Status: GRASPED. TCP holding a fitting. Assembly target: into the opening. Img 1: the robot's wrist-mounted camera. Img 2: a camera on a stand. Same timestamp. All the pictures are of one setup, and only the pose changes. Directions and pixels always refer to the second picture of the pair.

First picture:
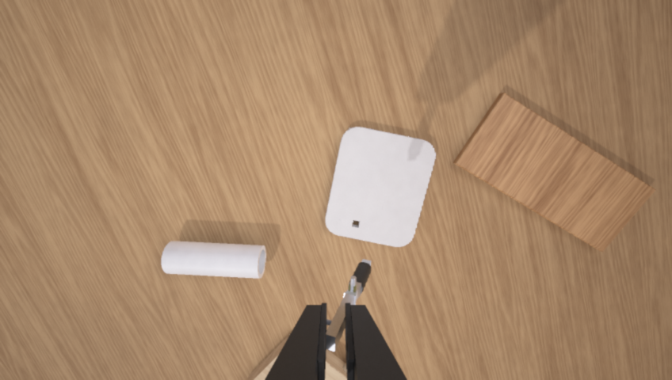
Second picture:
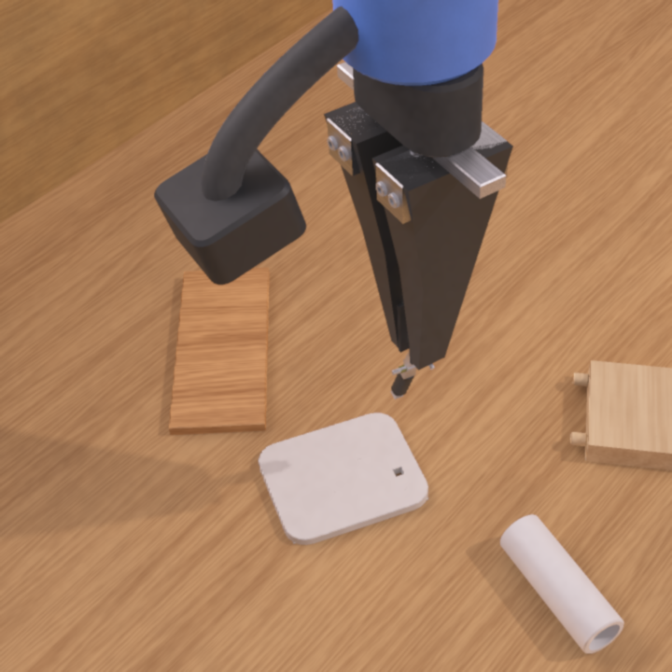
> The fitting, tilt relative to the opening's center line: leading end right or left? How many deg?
13° left
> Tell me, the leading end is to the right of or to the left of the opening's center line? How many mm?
0.6 mm left
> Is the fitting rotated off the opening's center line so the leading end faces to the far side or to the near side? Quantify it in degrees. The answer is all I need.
12° to the far side
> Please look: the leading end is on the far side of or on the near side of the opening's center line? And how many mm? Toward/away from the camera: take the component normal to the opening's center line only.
3.9 mm to the far side
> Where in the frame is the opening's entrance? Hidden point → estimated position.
(398, 471)
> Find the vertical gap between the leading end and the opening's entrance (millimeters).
55.3

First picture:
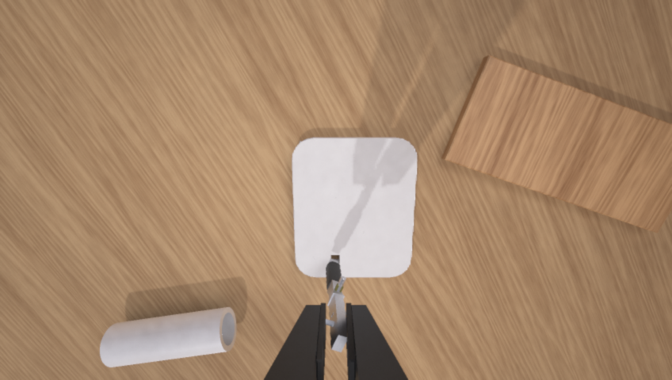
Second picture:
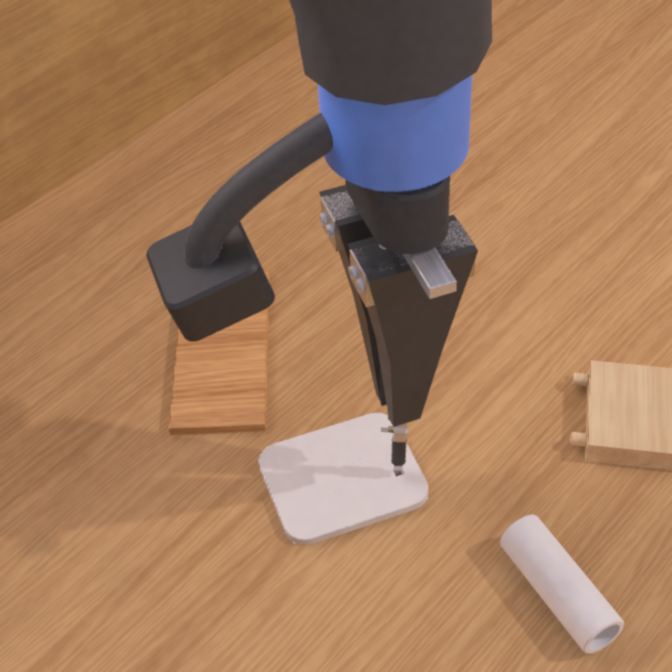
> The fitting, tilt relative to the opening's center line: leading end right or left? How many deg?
2° left
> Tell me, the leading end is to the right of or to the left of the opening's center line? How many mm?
0.2 mm left
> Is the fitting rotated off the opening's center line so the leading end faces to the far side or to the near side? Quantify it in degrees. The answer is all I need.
4° to the near side
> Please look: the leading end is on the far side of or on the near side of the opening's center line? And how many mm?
1.5 mm to the near side
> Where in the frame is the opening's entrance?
(398, 471)
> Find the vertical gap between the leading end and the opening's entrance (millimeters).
5.5

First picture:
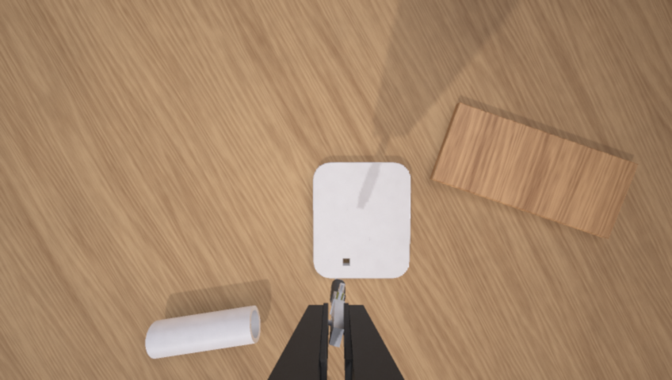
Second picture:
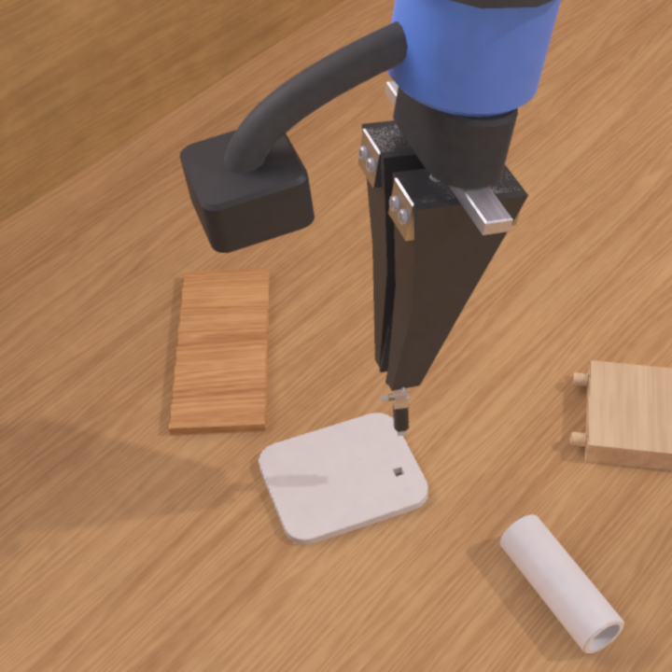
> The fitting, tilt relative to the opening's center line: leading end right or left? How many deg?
1° right
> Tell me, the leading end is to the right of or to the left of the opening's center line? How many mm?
1.6 mm right
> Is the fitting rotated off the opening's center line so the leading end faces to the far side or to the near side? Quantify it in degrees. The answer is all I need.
2° to the far side
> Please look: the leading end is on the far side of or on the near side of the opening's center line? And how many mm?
5.4 mm to the near side
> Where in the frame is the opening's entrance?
(398, 471)
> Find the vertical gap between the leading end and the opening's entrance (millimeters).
38.4

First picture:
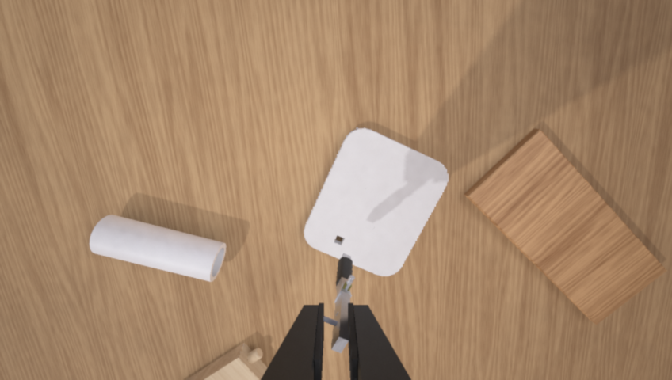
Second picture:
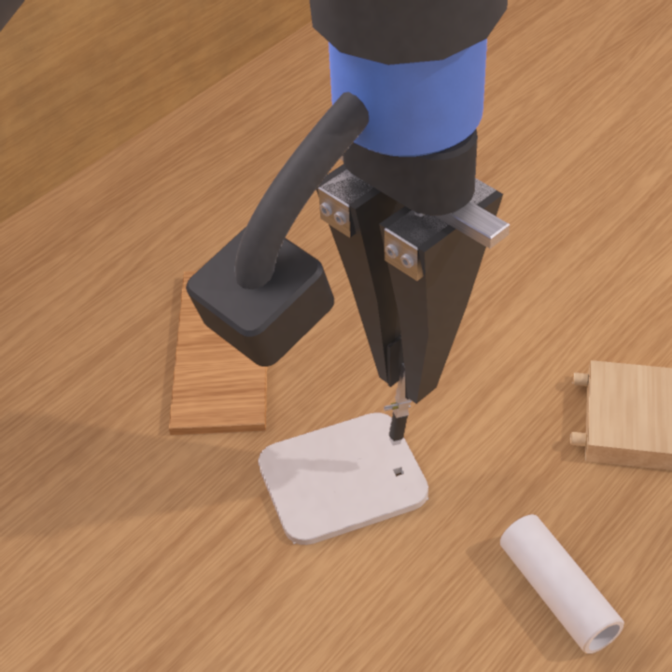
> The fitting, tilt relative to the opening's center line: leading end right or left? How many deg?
8° left
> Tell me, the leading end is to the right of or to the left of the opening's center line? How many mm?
1.6 mm left
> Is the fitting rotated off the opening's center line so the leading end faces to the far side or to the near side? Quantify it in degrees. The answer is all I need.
3° to the near side
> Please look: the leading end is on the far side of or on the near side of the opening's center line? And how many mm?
2.7 mm to the far side
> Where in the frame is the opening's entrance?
(398, 471)
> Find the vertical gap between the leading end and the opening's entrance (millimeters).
20.6

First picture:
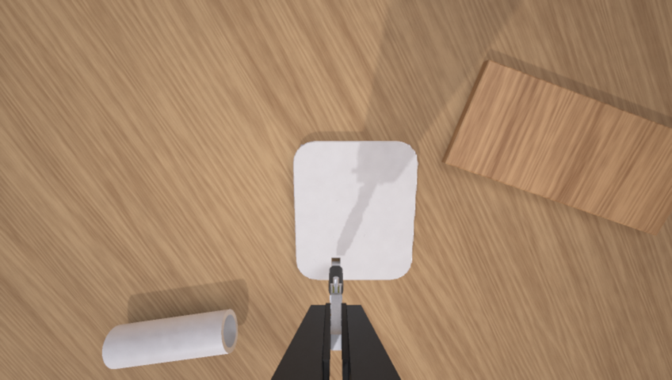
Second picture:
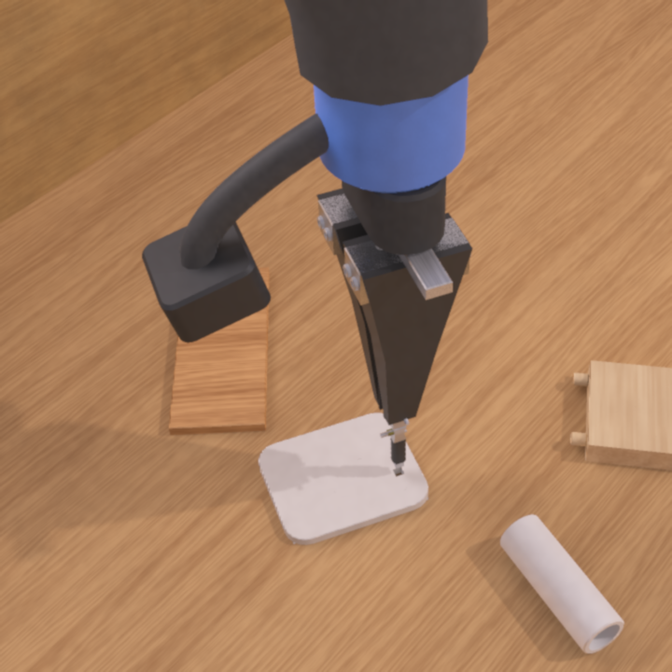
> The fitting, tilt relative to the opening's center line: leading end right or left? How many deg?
0°
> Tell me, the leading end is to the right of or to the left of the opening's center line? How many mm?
0.0 mm
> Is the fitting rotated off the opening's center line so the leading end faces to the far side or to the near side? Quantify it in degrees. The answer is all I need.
0°
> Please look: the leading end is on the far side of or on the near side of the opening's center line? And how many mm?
0.0 mm
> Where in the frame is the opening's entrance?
(398, 471)
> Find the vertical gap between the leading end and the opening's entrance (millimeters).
6.1
